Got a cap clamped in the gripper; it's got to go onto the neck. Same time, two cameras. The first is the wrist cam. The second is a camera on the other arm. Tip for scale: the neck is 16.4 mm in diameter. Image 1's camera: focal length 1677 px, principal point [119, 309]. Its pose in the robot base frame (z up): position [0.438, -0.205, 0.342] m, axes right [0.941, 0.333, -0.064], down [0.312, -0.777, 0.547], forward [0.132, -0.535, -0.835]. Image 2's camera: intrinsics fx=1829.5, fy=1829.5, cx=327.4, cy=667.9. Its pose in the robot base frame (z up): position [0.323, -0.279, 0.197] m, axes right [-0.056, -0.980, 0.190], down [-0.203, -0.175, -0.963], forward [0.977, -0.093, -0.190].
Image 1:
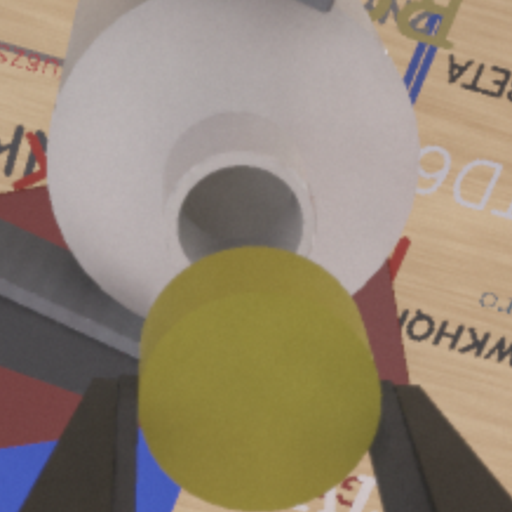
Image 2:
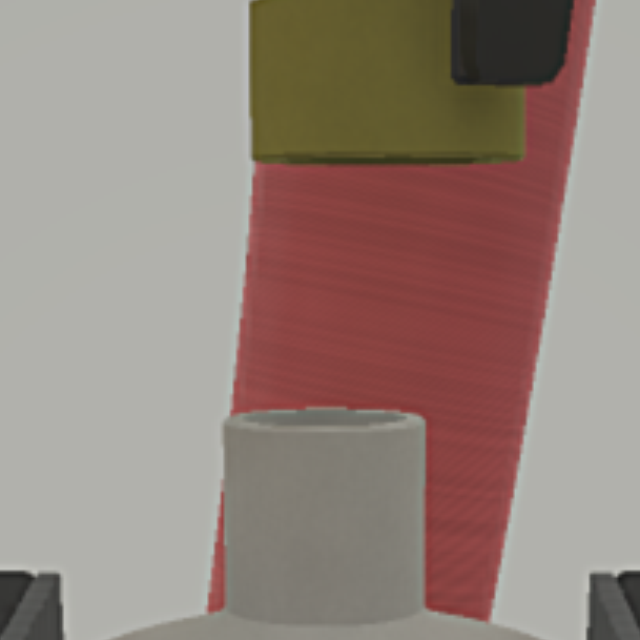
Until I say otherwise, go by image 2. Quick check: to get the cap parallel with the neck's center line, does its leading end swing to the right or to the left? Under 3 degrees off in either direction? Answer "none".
none
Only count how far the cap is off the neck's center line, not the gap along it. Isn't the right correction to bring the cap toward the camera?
Yes
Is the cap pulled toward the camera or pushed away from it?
pushed
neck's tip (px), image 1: [240, 226]
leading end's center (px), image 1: [252, 352]
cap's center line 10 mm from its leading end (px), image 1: [258, 396]
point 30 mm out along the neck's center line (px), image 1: [254, 337]
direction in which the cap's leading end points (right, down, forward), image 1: [0.02, -0.38, 0.93]
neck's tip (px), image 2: [323, 417]
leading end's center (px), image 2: [387, 161]
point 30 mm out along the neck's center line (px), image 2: [322, 26]
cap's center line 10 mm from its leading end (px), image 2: [387, 29]
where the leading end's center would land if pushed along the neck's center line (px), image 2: [385, 414]
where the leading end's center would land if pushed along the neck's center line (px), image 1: [243, 276]
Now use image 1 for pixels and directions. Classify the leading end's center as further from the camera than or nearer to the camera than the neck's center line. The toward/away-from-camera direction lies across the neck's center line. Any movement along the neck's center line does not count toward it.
further
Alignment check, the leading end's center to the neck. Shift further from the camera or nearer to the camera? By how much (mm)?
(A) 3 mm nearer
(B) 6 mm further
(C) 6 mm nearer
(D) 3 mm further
C
